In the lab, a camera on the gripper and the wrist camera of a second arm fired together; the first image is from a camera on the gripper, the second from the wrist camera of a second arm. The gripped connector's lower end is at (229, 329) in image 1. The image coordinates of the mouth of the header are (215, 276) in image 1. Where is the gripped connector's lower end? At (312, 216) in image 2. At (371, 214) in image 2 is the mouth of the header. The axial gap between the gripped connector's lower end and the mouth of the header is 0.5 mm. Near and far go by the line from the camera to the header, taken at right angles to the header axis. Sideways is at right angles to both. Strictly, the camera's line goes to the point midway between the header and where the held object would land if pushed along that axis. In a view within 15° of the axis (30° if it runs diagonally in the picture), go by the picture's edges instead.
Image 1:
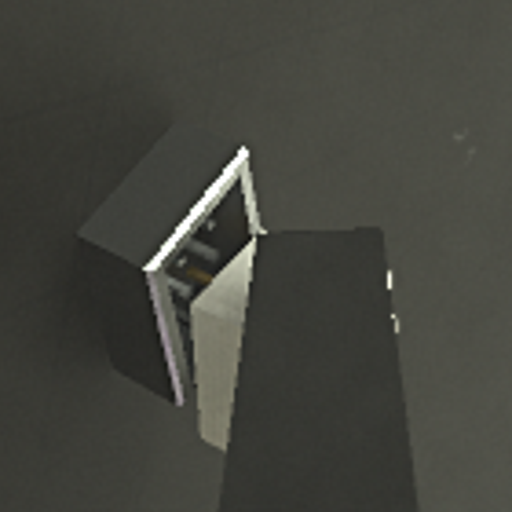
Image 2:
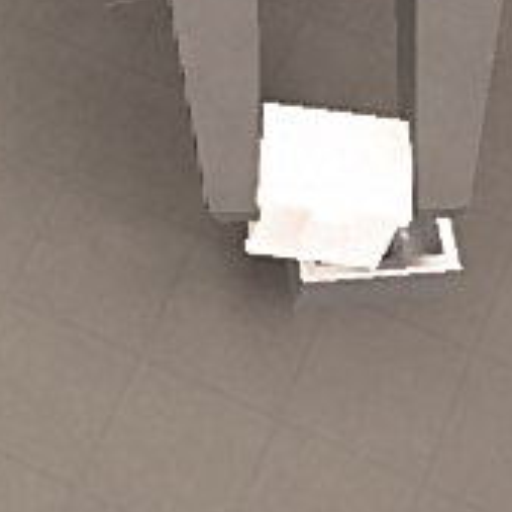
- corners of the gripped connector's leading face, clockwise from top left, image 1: (259, 228), (267, 353), (197, 436), (187, 302)
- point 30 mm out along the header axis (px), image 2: (420, 83)
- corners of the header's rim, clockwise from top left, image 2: (300, 175), (425, 165), (445, 254), (315, 265)
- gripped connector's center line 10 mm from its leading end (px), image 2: (329, 177)
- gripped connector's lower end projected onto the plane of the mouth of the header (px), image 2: (312, 218)
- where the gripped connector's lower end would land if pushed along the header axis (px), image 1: (225, 327)

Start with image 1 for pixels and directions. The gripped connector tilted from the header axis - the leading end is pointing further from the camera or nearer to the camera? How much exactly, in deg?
2° further

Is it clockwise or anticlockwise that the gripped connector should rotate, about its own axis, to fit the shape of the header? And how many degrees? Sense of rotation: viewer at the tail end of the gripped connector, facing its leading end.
12° anticlockwise

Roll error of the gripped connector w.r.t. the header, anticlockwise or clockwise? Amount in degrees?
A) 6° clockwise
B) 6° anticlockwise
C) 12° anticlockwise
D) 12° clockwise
D

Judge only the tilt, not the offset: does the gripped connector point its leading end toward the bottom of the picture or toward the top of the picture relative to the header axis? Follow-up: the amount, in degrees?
2° down

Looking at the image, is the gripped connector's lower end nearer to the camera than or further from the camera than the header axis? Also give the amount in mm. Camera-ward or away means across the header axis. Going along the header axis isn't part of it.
5.8 mm further

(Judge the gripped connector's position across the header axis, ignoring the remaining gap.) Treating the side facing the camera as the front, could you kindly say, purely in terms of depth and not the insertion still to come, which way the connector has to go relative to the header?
Toward the front

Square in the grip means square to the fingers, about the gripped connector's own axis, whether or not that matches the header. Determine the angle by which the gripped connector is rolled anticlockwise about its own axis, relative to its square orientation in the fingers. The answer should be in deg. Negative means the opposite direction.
-7
